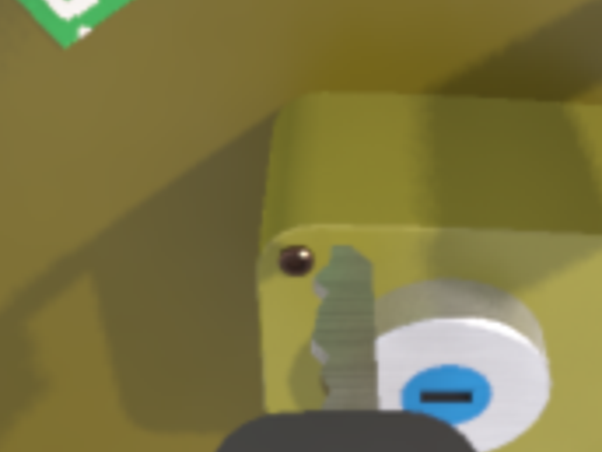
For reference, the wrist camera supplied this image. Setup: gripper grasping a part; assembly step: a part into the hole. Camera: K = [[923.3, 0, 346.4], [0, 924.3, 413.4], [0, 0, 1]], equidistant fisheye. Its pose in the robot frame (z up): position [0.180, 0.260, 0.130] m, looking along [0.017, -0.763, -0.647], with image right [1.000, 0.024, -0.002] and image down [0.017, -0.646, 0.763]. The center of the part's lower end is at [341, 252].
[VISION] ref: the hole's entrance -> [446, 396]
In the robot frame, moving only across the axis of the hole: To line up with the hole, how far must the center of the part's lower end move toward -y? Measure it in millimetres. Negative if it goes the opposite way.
26.2

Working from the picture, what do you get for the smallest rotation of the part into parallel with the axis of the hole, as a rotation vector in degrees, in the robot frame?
[-4, -1, 0]

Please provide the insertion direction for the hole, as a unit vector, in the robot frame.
[0.00, 0.00, -1.00]

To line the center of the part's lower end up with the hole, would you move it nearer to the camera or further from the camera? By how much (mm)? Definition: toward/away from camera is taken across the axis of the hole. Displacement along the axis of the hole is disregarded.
27.6 mm further
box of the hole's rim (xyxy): [419, 389, 473, 403]
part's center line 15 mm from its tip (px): [342, 346]
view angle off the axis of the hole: 49°
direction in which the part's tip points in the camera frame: [-0.02, -0.80, 0.60]
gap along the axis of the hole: 0.2 mm
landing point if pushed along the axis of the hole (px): [341, 251]
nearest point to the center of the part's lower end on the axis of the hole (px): [446, 397]
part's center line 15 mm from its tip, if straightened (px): [340, 340]
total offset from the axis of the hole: 30.4 mm
